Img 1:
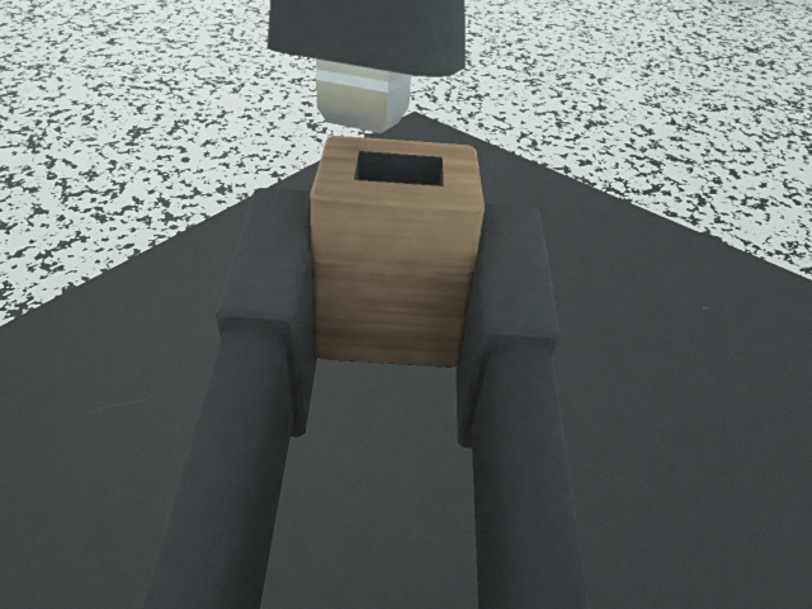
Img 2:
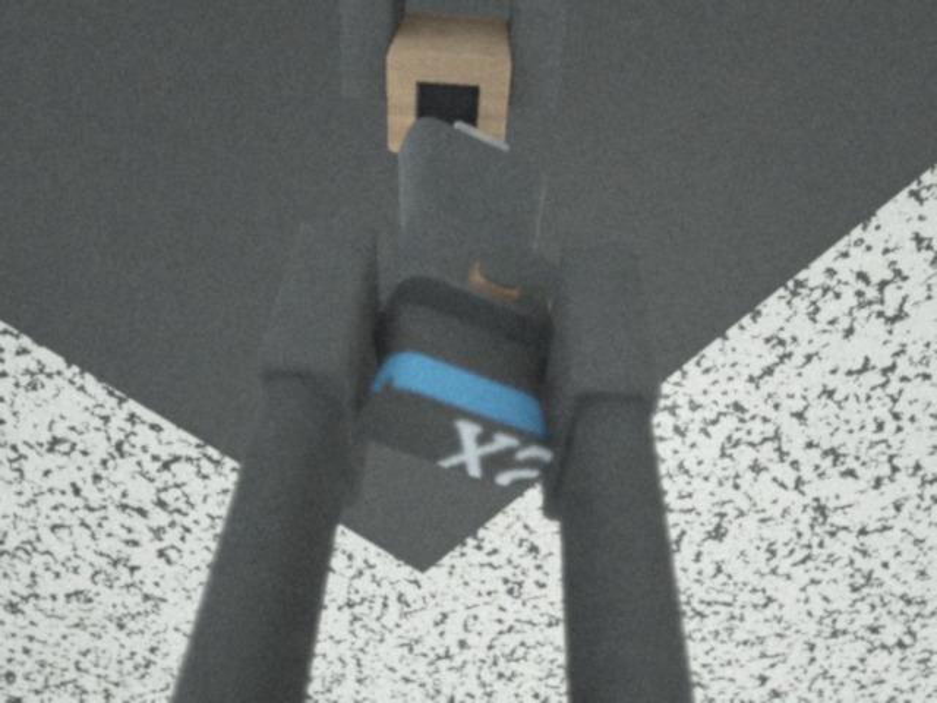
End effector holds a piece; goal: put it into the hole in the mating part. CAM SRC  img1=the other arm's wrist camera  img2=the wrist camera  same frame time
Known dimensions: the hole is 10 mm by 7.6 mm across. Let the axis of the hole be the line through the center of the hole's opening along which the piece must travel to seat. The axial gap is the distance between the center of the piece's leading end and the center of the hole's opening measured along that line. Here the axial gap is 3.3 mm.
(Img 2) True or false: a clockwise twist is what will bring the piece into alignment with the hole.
False

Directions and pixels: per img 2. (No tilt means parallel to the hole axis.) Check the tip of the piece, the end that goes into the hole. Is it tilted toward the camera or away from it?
Toward the camera

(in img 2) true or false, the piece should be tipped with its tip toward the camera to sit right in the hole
false

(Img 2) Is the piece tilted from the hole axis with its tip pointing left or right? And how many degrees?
1° left

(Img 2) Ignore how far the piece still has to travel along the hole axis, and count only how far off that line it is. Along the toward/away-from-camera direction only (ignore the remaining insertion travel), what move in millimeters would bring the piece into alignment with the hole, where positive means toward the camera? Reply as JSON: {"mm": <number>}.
{"mm": 4}

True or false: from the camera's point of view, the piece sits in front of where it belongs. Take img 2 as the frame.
False

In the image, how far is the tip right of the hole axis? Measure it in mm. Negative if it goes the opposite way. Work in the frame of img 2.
5

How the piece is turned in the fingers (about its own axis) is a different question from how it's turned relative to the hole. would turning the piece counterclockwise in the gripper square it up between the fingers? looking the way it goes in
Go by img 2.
yes

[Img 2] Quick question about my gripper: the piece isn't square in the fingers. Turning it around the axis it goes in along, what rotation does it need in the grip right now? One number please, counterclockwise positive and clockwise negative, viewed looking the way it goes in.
23°

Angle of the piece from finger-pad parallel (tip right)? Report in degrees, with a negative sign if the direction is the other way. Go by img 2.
0
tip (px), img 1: (363, 122)
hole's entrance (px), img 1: (399, 168)
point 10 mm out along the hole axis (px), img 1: (405, 81)
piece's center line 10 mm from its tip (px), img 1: (365, 32)
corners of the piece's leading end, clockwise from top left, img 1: (326, 122), (346, 112), (398, 122), (380, 133)
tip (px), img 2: (474, 144)
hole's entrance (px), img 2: (447, 107)
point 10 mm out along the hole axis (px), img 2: (443, 131)
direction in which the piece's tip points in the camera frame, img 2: [0.04, -0.68, 0.73]
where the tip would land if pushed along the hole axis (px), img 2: (475, 136)
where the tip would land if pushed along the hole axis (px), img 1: (362, 148)

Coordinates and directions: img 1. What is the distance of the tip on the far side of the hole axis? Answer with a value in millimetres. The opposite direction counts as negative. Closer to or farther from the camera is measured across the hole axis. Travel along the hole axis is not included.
5

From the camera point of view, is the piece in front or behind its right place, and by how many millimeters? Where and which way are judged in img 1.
Behind, 5 mm

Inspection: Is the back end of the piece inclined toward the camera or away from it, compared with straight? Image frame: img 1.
The back end is inclined 5° away from the camera.
